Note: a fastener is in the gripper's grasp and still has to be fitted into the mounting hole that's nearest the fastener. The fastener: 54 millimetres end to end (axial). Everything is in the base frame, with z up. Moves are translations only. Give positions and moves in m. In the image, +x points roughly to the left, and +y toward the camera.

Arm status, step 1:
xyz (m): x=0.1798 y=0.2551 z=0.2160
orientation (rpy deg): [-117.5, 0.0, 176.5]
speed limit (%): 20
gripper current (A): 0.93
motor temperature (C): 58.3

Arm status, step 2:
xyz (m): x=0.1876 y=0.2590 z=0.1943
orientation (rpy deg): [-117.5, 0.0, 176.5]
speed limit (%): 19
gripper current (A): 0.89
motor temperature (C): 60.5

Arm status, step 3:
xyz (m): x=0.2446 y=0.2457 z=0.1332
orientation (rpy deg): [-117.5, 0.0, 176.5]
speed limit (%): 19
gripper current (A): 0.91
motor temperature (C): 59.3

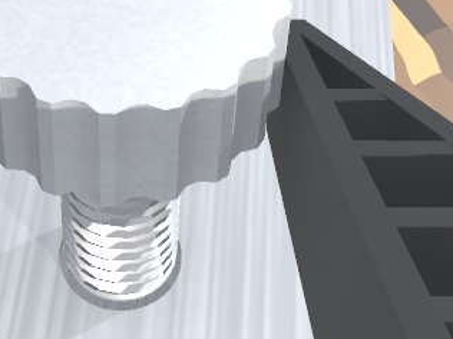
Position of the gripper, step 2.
x=0.1876 y=0.2590 z=0.1943
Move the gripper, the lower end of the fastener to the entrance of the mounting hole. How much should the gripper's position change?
x=0.0000 y=0.0002 z=-0.0002
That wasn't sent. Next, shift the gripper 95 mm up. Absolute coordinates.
x=0.2446 y=0.2457 z=0.2282
